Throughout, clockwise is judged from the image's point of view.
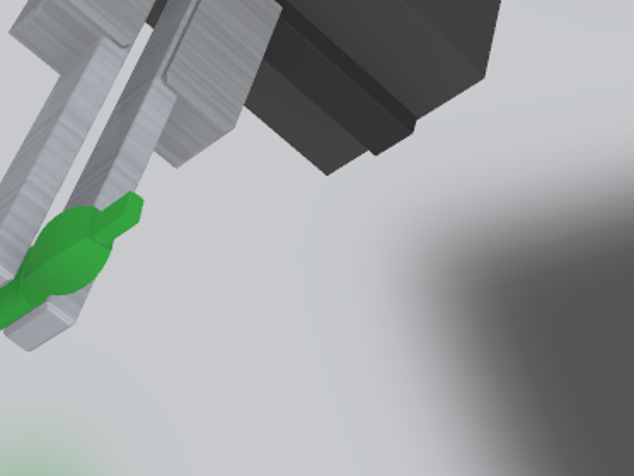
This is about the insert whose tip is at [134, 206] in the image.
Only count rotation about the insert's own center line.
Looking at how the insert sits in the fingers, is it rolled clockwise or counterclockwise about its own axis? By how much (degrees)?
10° counterclockwise
